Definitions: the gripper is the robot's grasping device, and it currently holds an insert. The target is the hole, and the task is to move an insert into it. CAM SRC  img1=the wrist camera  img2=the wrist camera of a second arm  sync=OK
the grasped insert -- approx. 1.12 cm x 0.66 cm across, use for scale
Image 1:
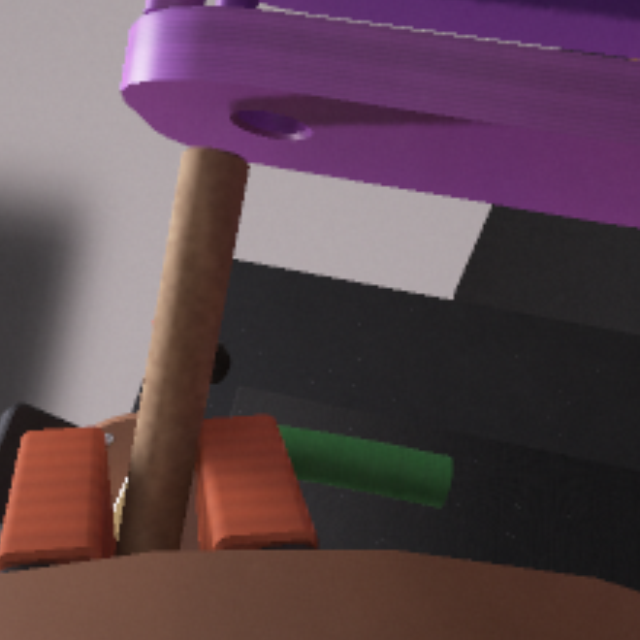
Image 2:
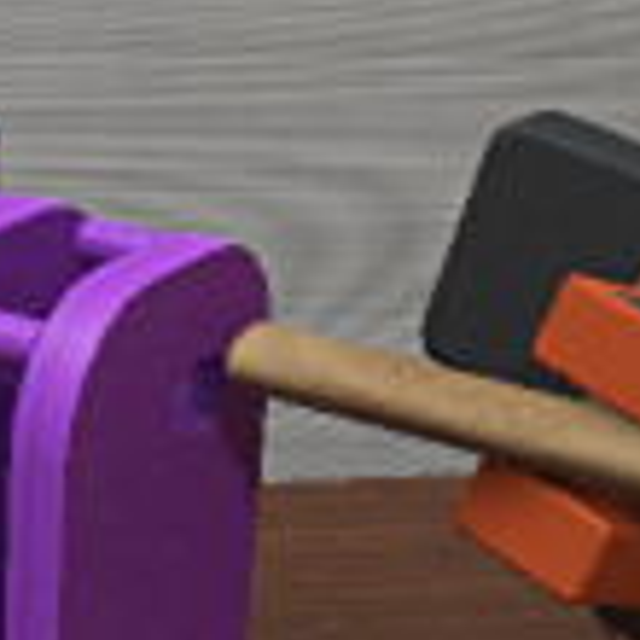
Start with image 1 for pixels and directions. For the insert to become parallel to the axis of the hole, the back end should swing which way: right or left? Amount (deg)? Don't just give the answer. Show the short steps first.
Leading end at [216, 157]
30 mm back along its center line: [164, 456]
If it were straight, that would be at [160, 455]
The difference has a component of 4.3 px right
At about 9.7 px/mm, that's 4.3 / 9.7 = 0.4 mm
Its back end leans asin(0.4 / 30) = 1° that way, so its leading end points left
Answer: 1° left
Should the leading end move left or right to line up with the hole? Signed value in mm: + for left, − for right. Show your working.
Leading end at [216, 157], hole at [271, 126]
Gap along the axis ≈ 3.9 mm
Pushed straight in, it lands at [224, 115]
Its miss has a component of 47.8 px left
Scale that way ≈ 10.43 px/mm
Offset = 47.8 / 10.43 = 4.6 mm
Answer: -4.6
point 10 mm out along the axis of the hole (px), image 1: [250, 230]
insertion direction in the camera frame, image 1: [0.18, -0.97, -0.18]
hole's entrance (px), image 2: [204, 393]
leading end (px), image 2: [250, 355]
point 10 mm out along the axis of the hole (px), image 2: [295, 416]
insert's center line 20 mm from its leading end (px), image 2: [438, 404]
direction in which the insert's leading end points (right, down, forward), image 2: [-0.89, -0.29, 0.34]
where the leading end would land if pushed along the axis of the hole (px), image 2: [215, 346]
